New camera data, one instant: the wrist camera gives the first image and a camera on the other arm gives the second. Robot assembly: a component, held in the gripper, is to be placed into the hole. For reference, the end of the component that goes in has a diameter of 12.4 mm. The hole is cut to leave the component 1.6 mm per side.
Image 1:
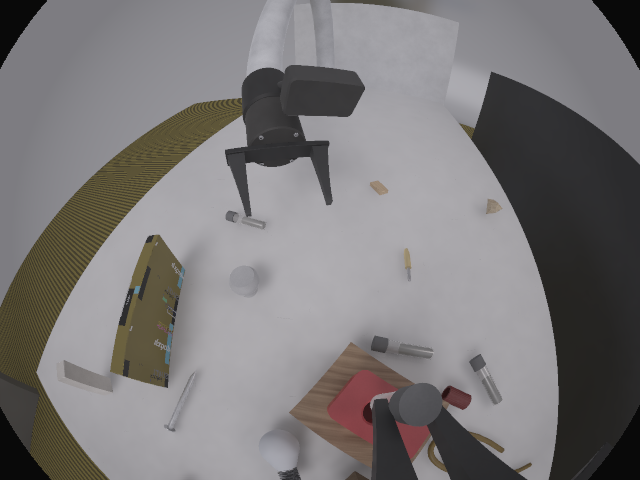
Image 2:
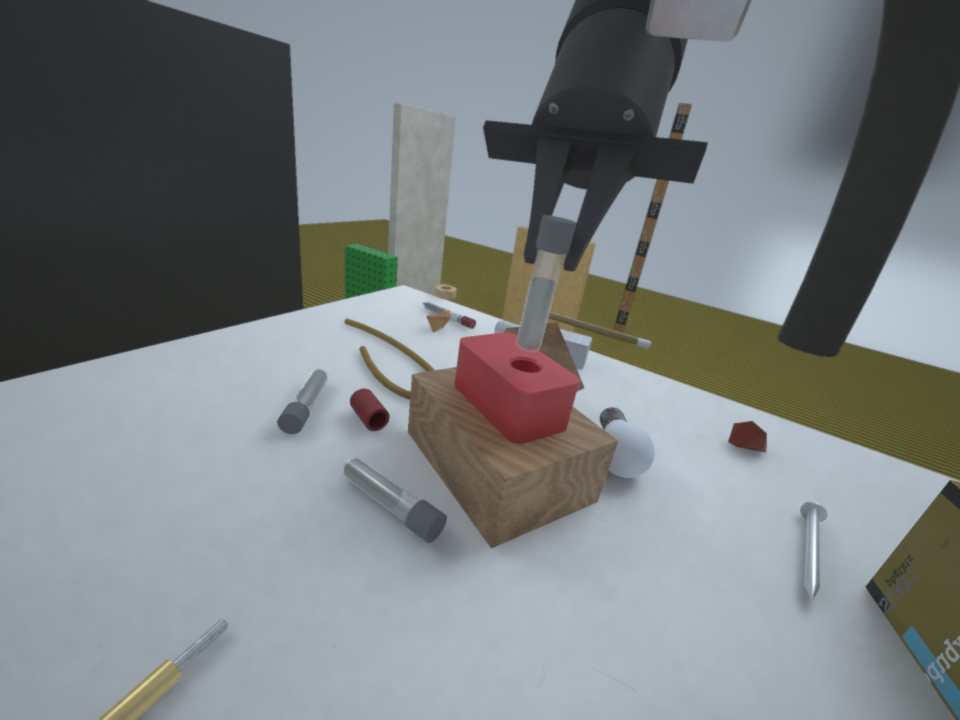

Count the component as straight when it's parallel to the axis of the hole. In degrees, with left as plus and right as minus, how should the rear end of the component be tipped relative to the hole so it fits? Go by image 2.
+2°

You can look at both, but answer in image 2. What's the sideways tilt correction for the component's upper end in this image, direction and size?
Left, 2°

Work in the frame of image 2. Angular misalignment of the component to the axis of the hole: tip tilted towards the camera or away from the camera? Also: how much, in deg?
away, 1°

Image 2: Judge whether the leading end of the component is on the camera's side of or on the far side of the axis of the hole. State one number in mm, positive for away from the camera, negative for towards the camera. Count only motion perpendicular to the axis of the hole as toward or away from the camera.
-5.5

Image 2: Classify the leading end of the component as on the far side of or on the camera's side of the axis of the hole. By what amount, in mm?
camera's side, 5.5 mm
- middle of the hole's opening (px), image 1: [376, 412]
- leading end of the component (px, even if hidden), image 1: [380, 404]
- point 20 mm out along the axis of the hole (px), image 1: [384, 413]
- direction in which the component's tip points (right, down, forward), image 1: [0.04, 0.66, 0.75]
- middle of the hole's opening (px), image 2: [526, 364]
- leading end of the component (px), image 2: [527, 347]
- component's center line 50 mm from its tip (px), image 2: [552, 247]
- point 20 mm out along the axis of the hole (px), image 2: [533, 329]
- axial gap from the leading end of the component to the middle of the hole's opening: 12.1 mm
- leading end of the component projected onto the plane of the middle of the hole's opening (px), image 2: [523, 368]
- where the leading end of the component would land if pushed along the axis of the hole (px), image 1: [375, 403]

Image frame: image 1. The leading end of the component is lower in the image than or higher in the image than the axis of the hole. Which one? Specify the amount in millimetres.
higher, 5.6 mm

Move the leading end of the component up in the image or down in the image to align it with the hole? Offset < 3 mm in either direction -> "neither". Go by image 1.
down
